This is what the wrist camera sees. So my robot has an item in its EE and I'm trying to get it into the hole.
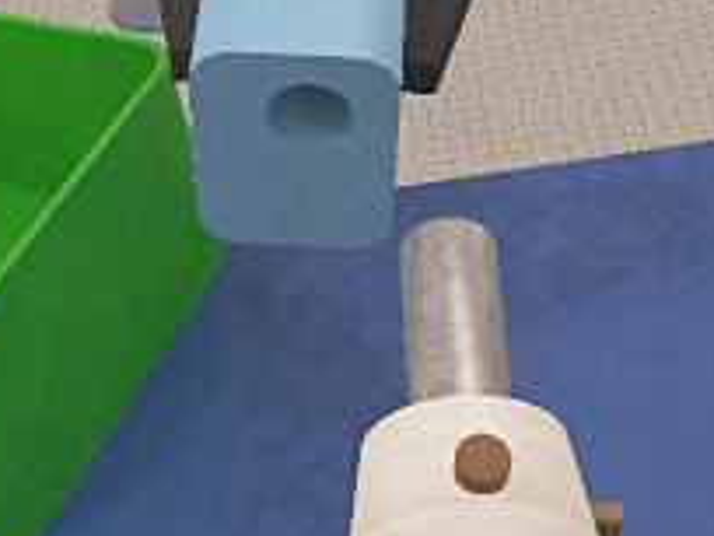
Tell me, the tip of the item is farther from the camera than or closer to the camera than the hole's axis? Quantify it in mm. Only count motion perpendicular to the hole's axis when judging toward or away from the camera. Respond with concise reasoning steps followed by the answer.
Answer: Tip at (447,245), hole at (309,115)
Gap along the axis ≈ 16.4 mm
Pushed straight in, it lands at (448,100)
Its miss has a component of 22.1 px closer to the camera
Scale that way ≈ 7.62 px/mm
Offset = 22.1 / 7.62 = 2.9 mm
=> Closer, 2.9 mm

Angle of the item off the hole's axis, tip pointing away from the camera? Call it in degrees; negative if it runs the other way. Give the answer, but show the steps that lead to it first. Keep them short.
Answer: If it were straight, the item would be seen about 52° from end-on
It's seen about 54° from end-on
Its tail end leans 54 - 52 = 2° farther from the camera, so its tip points closer to the camera
=> -2

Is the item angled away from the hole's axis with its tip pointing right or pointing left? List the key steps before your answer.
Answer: Tip at (447,245)
20 mm back along its center line: (465,464)
If it were straight, that would be at (444,459)
The difference has a component of 21.4 px right
At about 13.62 px/mm, that's 21.4 / 13.62 = 1.6 mm
Its tail end leans asin(1.6 / 20) = 5° that way, so its tip points left
=> Left
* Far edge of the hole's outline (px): (309,145)
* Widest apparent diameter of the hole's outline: 89 px
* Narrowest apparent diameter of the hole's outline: 60 px
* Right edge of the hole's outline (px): (354,117)
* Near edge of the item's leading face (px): (450,216)
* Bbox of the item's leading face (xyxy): [399, 216, 494, 273]
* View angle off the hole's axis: 47°
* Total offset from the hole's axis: 12.7 mm
